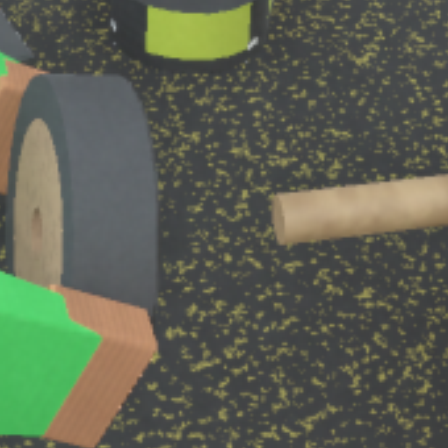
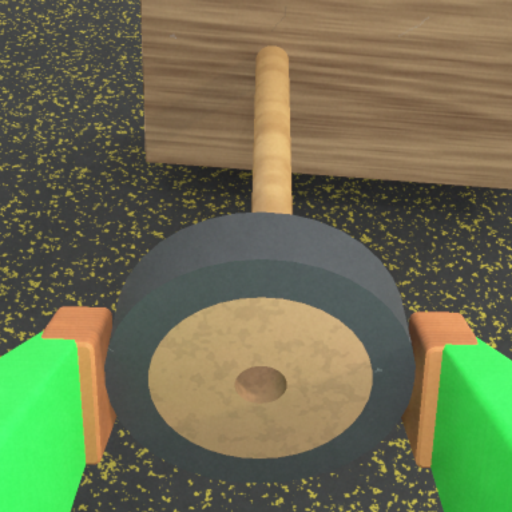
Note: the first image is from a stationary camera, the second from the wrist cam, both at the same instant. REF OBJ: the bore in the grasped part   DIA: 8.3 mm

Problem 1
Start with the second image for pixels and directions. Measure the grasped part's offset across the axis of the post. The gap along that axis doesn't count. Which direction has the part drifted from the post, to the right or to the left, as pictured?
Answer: It has drifted to the left.

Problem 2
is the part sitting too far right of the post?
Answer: no

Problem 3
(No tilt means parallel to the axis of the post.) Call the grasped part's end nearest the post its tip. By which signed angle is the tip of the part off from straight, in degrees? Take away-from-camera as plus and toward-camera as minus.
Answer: +9°

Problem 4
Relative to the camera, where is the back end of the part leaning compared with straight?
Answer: Toward the camera

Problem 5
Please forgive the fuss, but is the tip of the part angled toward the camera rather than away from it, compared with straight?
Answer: No

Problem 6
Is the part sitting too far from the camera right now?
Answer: Yes

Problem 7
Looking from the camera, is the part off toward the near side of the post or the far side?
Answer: Far side
